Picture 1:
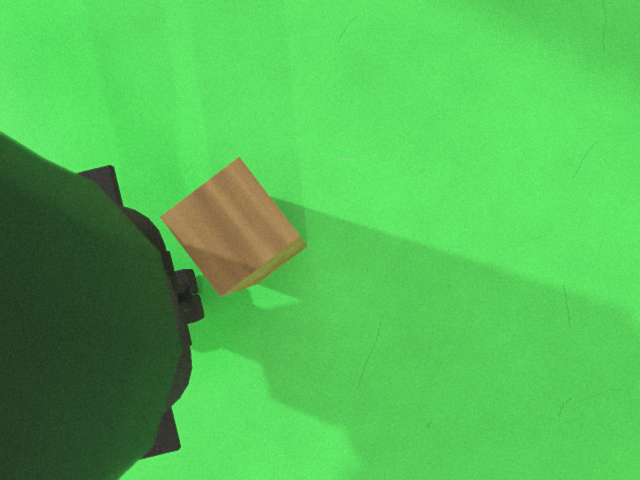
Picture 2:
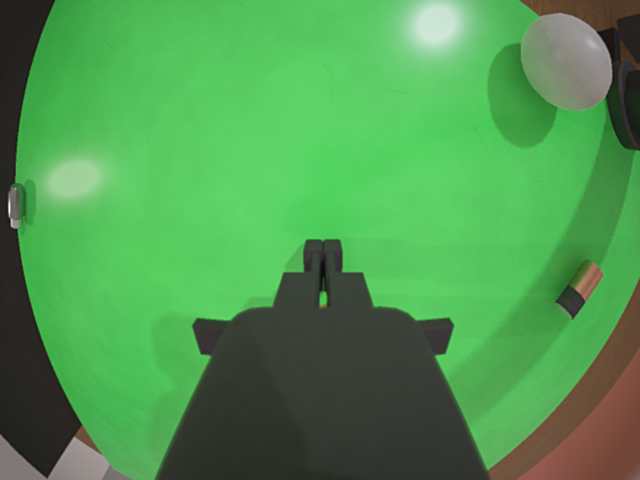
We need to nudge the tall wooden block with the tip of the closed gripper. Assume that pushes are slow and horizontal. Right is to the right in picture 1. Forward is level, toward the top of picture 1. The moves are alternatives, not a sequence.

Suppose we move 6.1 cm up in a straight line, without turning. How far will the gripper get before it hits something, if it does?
All the way

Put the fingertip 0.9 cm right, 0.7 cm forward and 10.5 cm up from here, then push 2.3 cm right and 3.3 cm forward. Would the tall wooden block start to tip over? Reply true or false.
true

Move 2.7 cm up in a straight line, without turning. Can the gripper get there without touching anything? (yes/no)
yes
